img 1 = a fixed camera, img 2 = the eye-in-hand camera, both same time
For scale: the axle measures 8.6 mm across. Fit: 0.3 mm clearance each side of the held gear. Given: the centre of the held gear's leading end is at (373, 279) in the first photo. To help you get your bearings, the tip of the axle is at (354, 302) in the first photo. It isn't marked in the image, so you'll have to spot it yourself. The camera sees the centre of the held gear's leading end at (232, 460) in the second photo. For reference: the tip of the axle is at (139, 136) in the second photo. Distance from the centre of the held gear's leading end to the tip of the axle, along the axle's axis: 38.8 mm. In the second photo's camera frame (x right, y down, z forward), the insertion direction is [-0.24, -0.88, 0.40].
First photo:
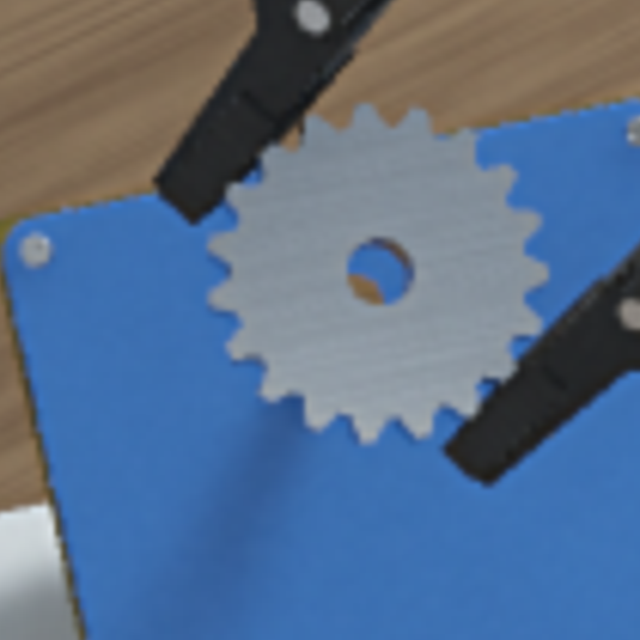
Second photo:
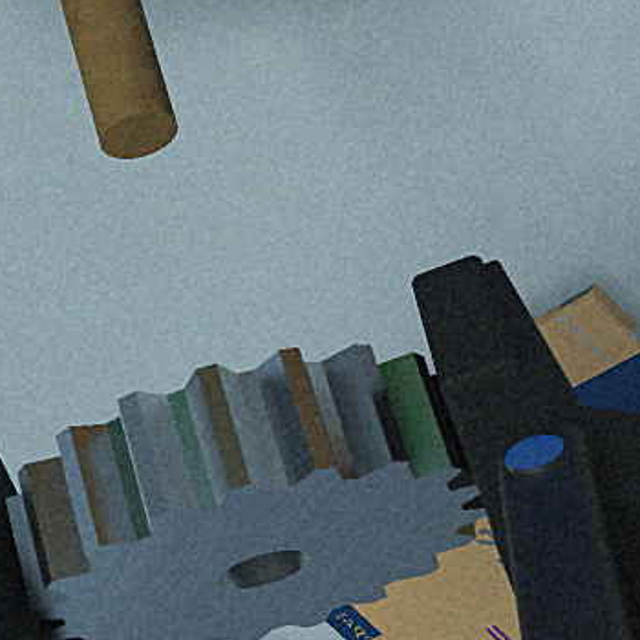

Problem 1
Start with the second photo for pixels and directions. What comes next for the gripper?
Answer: It's lined up and straight, so slide it straight on.
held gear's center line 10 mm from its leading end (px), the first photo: (379, 273)
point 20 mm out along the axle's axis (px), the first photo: (364, 291)
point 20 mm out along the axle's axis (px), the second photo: (185, 296)
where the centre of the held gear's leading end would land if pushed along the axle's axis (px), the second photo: (139, 136)
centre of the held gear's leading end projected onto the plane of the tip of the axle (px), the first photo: (354, 303)
